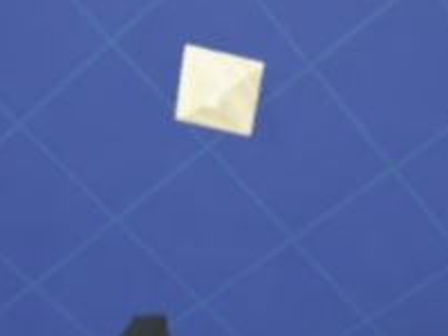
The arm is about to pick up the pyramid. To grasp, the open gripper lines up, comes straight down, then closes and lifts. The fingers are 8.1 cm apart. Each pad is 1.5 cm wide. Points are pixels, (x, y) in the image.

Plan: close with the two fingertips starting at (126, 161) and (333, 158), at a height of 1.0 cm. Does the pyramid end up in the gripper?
No
